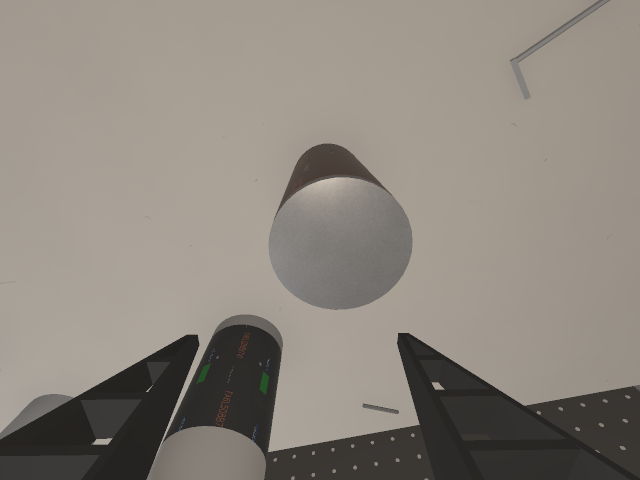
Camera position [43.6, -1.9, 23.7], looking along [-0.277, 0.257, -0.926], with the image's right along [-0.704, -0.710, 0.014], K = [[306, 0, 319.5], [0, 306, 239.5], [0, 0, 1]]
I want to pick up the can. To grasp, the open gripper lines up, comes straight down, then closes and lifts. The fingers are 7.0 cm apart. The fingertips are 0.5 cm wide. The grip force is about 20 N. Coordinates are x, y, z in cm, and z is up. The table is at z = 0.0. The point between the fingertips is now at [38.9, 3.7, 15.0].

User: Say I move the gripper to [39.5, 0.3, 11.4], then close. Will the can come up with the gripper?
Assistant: Yes
